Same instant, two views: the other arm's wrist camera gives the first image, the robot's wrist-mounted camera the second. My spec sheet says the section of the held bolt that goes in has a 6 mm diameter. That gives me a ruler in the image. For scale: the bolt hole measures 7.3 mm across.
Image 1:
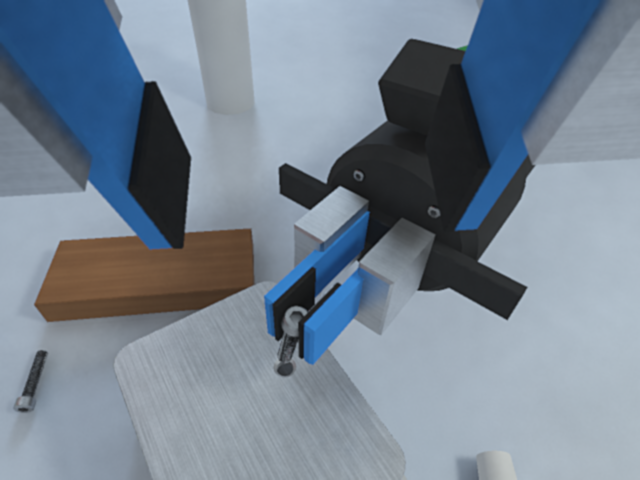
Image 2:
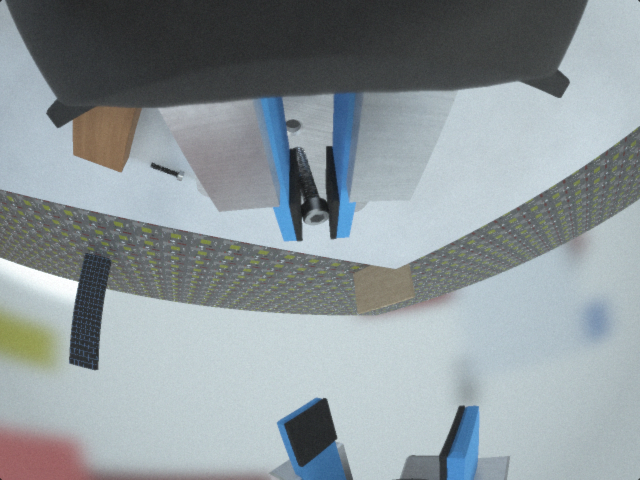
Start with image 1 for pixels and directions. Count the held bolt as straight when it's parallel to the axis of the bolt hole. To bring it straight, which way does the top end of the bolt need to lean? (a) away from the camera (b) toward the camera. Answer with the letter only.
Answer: a
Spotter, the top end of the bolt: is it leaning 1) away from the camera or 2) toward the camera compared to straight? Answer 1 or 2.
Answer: 2
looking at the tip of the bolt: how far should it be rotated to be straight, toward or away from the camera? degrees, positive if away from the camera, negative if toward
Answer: -7°
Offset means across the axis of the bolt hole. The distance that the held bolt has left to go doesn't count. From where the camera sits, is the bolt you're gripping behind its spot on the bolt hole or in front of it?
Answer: In front
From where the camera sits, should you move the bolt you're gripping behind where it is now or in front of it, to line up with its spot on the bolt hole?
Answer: Behind
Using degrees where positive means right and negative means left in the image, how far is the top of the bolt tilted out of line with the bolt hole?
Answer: 9°
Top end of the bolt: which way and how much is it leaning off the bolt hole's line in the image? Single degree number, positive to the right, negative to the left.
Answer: 9°
